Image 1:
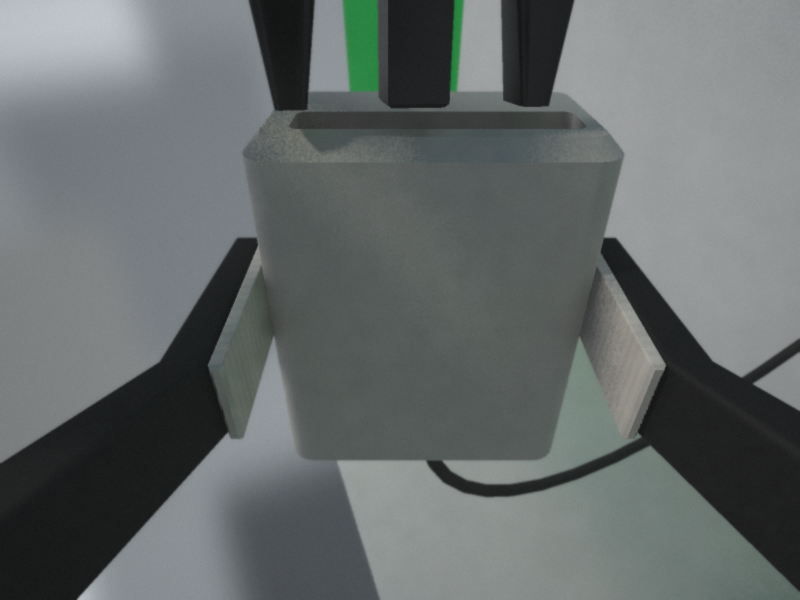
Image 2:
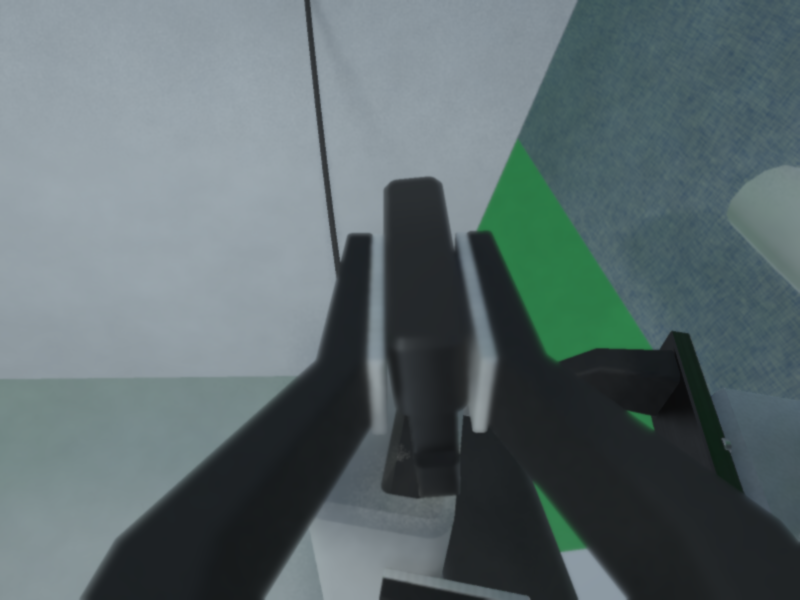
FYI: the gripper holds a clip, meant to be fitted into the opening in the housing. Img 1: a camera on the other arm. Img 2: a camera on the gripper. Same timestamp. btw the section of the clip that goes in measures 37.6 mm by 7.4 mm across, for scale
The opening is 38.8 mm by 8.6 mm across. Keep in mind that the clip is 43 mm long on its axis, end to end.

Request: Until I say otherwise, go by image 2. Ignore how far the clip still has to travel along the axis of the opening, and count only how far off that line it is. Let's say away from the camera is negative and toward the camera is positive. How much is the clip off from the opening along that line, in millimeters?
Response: +3.5 mm
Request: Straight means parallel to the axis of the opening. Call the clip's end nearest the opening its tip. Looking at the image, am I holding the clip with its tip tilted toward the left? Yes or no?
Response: No
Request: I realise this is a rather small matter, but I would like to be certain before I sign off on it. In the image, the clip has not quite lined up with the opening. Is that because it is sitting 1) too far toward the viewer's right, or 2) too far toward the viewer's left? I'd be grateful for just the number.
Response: 1
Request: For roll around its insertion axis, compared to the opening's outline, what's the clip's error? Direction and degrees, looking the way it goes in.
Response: Counterclockwise 11°
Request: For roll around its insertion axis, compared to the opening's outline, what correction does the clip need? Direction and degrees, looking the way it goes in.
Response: Clockwise 11°
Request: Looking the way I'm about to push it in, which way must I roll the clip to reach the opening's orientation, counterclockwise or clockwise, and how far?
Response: Clockwise, 11°.
